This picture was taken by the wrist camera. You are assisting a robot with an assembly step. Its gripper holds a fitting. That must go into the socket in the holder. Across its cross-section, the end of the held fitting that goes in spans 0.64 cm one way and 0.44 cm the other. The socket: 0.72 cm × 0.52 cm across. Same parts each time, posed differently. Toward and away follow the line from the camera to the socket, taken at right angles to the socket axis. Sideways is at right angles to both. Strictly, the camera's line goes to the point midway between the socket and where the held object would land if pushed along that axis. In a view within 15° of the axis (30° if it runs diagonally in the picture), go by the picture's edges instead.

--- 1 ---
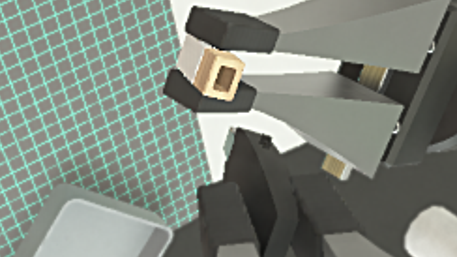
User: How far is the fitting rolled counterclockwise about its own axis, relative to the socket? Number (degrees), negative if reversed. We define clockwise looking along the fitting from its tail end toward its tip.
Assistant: 1
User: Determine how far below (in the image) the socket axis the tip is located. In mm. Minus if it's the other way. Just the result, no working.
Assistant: 9.4
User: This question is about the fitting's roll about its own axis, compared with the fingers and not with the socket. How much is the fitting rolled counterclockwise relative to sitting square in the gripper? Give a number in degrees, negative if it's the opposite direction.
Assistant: -22
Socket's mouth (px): x=224, y=79

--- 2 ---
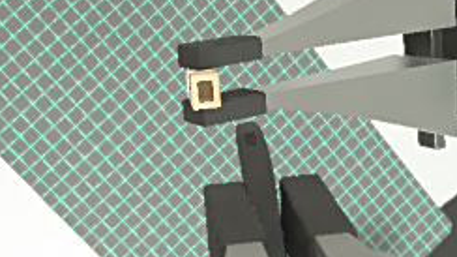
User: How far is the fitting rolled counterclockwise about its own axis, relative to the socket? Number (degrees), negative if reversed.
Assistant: 5
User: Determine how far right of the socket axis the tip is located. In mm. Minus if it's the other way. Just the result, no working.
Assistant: 5.4
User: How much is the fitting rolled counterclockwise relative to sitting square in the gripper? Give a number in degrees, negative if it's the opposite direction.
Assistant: 5
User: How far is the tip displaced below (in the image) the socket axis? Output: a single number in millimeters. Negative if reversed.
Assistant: 0.6
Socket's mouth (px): x=205, y=91

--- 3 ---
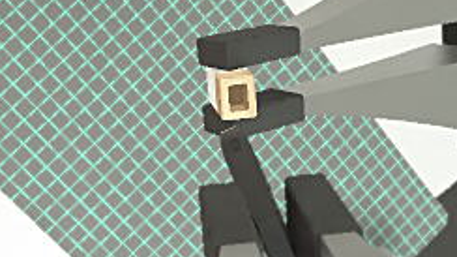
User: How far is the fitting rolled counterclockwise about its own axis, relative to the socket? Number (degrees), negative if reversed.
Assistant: 18
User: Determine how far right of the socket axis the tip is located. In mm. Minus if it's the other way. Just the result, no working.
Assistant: -2.4
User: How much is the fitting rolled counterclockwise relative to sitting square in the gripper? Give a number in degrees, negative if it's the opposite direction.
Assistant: 18
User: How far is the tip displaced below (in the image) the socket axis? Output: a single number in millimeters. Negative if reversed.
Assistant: 9.3
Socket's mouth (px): x=238, y=97

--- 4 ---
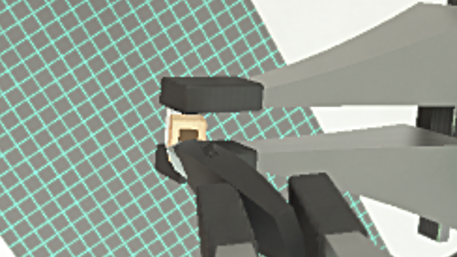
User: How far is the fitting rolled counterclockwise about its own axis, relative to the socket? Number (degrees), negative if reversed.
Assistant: 26
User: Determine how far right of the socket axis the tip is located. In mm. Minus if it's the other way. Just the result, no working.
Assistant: -3.2
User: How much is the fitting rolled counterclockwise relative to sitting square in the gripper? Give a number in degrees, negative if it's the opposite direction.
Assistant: 17
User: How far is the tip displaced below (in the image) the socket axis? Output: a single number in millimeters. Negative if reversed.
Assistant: 1.3
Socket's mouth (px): x=187, y=142

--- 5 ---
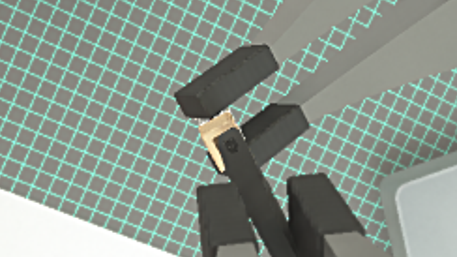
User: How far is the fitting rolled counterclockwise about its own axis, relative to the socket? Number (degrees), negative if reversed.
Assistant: -1
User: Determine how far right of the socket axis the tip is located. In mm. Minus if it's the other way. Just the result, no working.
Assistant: 2.1
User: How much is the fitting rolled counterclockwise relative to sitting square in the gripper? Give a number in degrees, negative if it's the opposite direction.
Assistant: 23
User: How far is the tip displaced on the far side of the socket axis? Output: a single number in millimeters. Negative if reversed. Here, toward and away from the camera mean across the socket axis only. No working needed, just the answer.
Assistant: -1.3
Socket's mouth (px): x=226, y=146

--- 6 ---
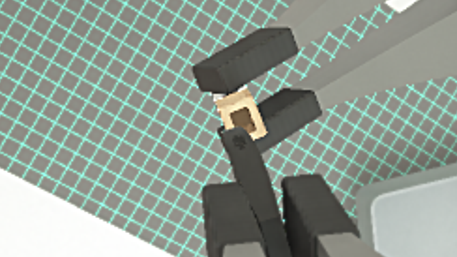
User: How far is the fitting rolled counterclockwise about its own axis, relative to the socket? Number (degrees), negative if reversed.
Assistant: -6
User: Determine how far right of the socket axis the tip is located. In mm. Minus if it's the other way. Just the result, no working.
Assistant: -4.2
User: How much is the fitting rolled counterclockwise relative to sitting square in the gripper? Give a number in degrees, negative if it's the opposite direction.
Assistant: 11
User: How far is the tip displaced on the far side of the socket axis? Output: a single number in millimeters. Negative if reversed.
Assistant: 2.2
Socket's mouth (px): x=243, y=122

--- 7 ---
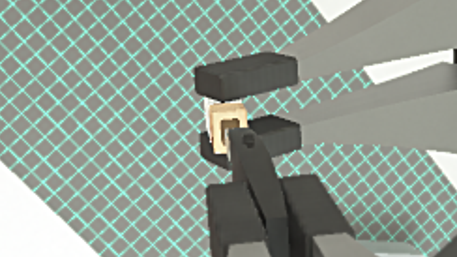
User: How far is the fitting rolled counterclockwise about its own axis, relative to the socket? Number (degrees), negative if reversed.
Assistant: 0
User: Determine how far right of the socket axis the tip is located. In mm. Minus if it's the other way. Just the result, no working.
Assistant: 0.0
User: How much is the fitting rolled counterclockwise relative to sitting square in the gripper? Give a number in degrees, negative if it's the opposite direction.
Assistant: 0
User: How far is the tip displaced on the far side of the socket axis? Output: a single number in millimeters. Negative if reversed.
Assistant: 0.0
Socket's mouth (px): x=230, y=132

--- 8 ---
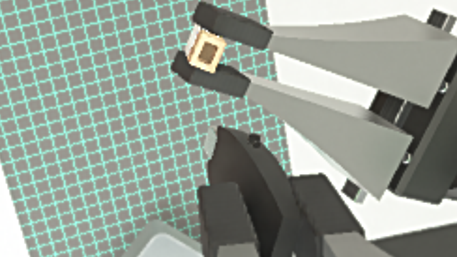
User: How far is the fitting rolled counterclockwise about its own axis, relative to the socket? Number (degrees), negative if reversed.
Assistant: 8
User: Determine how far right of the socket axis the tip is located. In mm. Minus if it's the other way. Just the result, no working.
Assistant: -5.0
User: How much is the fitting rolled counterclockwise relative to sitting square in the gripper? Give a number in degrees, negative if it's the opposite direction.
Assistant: -20
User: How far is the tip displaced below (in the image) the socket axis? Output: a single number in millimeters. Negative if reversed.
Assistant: 7.8
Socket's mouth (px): x=207, y=53
